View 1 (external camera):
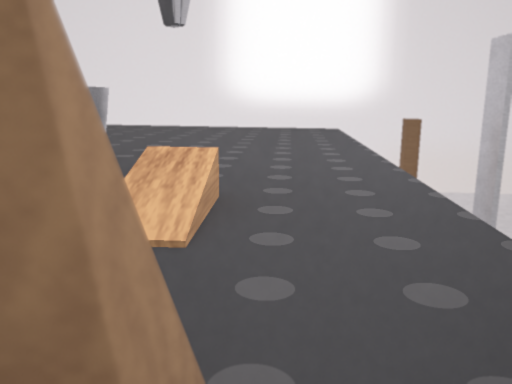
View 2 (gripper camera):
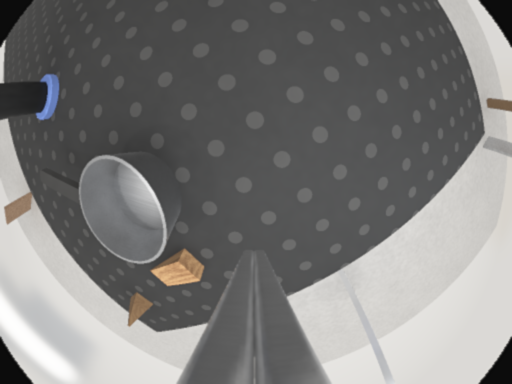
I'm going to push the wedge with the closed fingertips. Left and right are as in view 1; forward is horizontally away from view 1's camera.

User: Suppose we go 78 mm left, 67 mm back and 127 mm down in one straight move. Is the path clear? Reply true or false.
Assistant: false
